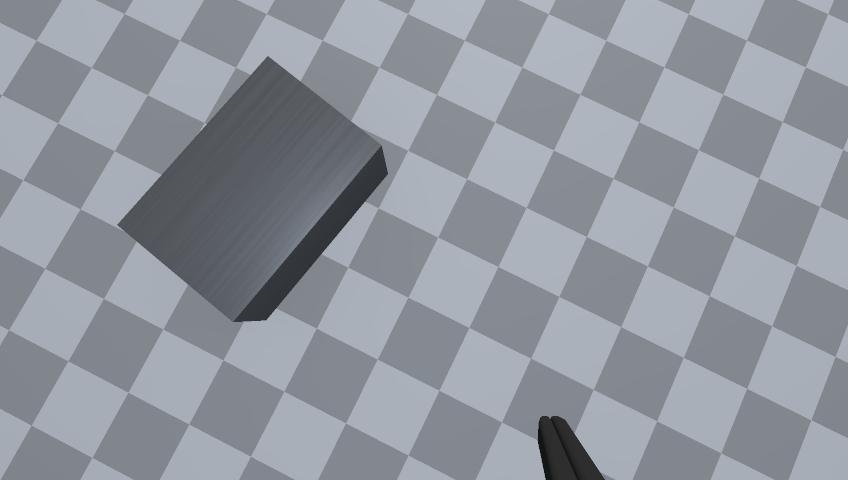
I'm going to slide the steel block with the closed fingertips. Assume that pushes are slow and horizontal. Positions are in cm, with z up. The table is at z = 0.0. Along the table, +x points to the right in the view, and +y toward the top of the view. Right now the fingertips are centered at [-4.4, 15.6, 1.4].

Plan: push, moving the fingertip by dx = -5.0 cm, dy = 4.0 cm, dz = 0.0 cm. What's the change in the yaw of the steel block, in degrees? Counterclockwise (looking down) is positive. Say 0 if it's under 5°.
0
